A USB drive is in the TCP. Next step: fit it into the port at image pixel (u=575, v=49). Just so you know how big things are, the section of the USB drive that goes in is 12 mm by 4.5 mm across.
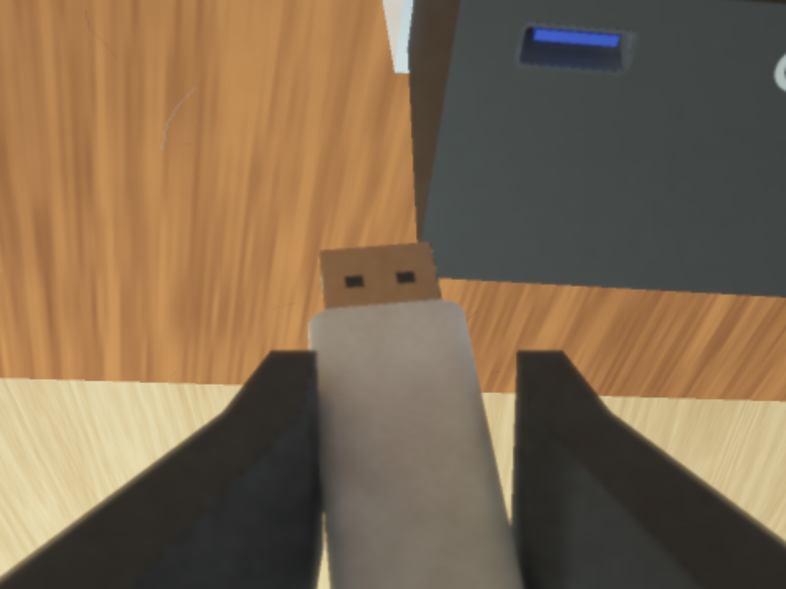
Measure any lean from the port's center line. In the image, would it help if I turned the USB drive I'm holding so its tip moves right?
Yes
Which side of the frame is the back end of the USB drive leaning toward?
Right
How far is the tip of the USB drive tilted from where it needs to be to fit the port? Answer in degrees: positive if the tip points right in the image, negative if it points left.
-5°
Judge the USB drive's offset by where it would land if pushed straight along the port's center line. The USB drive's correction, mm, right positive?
24.1 mm
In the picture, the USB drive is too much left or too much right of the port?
Too much left
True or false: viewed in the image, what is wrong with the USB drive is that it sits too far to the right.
False
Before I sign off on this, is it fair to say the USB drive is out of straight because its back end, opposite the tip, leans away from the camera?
No
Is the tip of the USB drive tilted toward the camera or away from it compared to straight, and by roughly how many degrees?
Away from the camera, 6°
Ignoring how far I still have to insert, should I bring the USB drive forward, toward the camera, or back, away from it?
I should bring it forward.
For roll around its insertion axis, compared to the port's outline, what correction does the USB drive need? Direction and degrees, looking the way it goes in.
Clockwise 6°
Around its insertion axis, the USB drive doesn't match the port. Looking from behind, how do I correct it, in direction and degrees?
Clockwise by 6°
